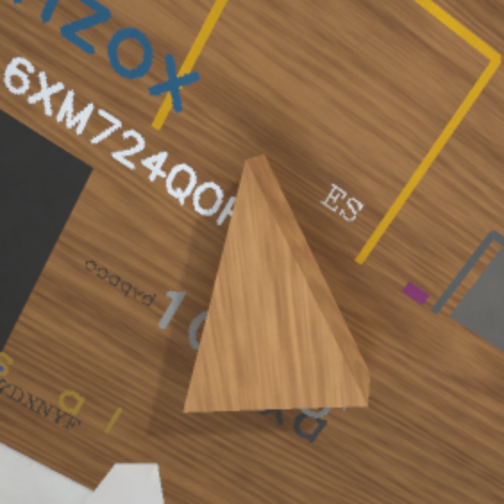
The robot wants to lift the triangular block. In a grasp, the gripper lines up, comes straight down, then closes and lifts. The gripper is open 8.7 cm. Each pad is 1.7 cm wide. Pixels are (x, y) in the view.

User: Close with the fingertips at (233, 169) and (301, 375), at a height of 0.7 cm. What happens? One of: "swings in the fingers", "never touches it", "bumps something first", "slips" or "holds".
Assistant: bumps something first
